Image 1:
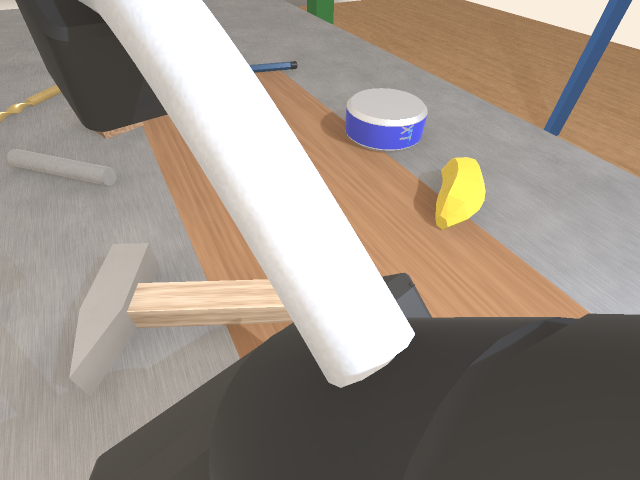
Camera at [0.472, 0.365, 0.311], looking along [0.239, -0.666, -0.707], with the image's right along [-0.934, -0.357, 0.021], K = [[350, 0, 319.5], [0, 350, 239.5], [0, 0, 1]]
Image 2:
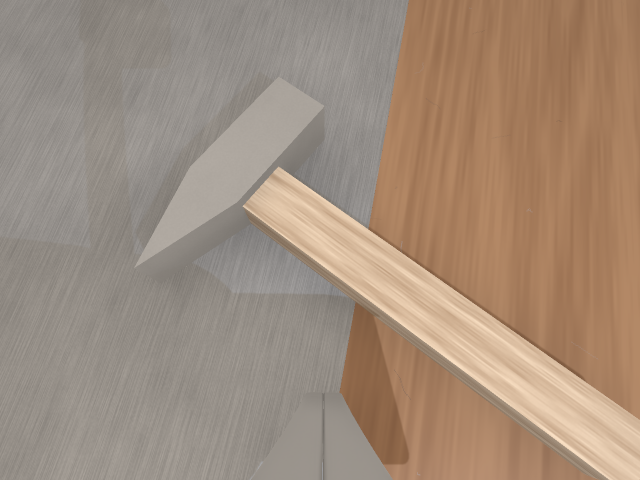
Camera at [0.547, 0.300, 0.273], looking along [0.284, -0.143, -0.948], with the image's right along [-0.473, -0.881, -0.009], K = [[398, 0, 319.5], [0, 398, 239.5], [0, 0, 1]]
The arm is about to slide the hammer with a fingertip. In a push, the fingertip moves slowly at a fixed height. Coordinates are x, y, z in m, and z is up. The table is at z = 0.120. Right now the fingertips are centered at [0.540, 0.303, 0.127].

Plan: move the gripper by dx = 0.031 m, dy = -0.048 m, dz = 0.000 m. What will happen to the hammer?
It slides, and turns counterclockwise by about 20° (seen from above).
